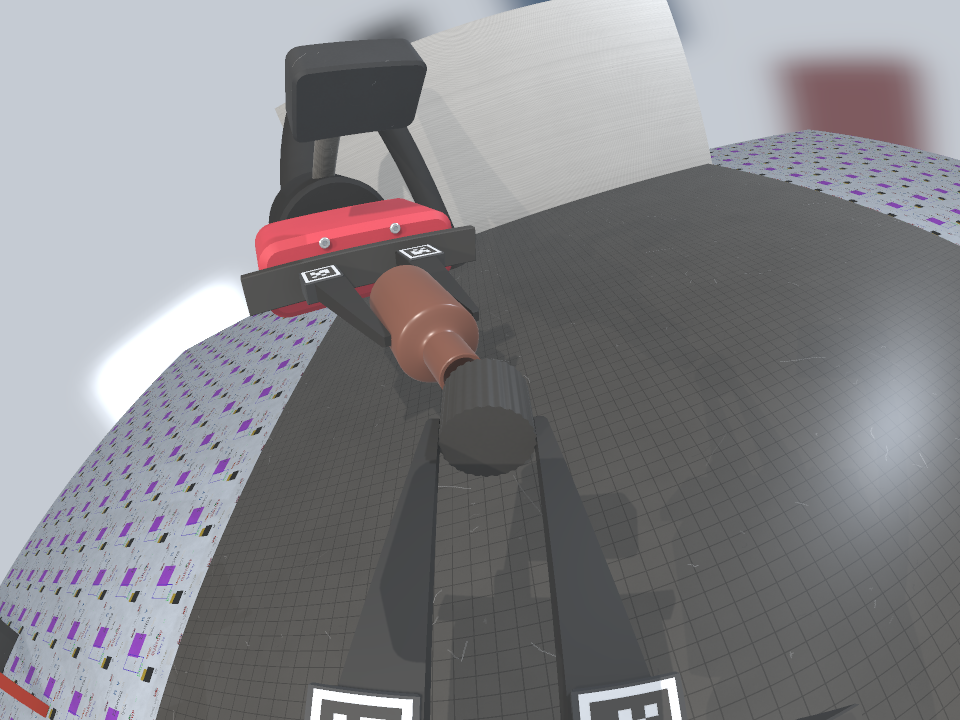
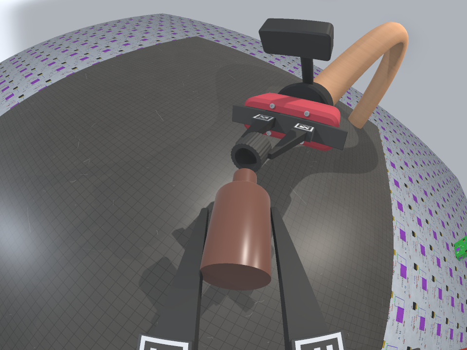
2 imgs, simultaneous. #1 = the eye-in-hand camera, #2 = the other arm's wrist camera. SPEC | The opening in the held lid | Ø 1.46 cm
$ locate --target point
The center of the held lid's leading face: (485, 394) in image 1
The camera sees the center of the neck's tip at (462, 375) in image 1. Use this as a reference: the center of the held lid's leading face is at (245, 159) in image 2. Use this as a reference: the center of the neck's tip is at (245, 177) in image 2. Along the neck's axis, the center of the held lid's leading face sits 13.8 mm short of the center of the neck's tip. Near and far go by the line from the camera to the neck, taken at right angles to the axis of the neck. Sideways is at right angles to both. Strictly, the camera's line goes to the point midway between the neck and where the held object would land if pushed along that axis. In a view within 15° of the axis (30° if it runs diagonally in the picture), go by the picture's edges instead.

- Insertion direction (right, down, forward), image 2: [-0.10, 0.63, -0.77]
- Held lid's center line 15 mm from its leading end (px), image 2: (256, 147)
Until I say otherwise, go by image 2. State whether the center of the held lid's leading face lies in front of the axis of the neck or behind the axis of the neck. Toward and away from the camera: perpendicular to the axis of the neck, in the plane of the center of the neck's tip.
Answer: In front
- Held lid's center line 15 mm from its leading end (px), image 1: (487, 437)
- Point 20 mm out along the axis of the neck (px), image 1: (495, 418)
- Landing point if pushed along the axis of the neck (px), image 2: (244, 173)
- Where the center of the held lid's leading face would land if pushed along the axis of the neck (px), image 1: (463, 366)
